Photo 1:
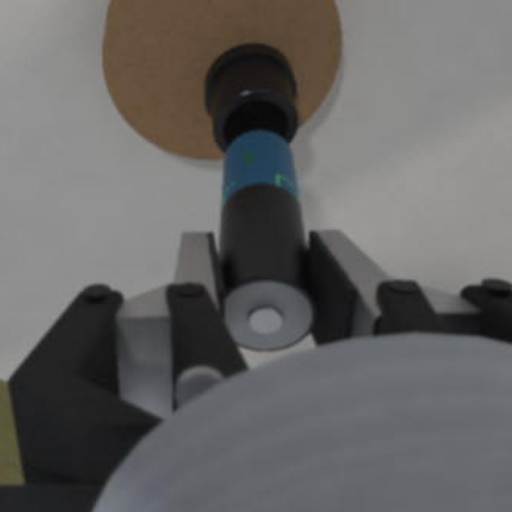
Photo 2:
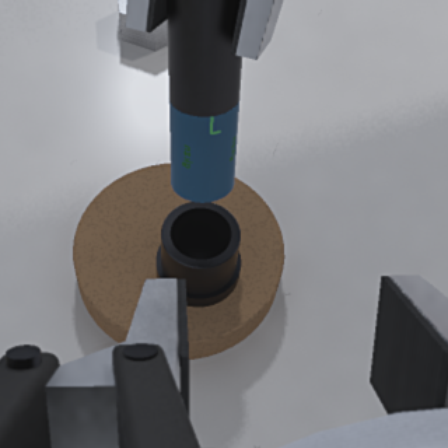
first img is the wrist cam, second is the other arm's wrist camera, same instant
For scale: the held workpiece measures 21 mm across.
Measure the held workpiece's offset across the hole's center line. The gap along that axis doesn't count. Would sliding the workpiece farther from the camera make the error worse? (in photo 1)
No

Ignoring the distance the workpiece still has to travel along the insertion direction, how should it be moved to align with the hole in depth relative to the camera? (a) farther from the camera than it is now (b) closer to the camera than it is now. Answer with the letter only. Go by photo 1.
a

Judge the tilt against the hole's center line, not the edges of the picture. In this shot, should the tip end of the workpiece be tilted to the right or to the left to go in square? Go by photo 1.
It should be tilted to the left.

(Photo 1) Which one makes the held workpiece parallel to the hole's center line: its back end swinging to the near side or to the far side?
Far side

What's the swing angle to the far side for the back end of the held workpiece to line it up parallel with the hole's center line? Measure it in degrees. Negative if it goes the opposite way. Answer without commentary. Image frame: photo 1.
13

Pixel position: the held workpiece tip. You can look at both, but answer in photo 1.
(258, 162)

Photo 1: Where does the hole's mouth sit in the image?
(255, 128)

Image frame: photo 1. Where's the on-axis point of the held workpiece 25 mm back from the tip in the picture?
(260, 205)

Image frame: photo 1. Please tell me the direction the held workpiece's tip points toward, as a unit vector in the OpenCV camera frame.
[0.10, -0.62, 0.78]

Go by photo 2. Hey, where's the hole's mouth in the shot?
(200, 233)

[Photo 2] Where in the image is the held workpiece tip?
(202, 182)

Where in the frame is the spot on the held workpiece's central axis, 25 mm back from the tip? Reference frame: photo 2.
(203, 117)

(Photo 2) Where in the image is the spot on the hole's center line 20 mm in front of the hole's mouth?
(203, 200)

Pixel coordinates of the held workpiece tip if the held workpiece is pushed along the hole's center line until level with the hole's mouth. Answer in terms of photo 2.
(199, 222)

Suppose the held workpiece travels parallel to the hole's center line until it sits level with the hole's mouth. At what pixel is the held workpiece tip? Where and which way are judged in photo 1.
(250, 117)
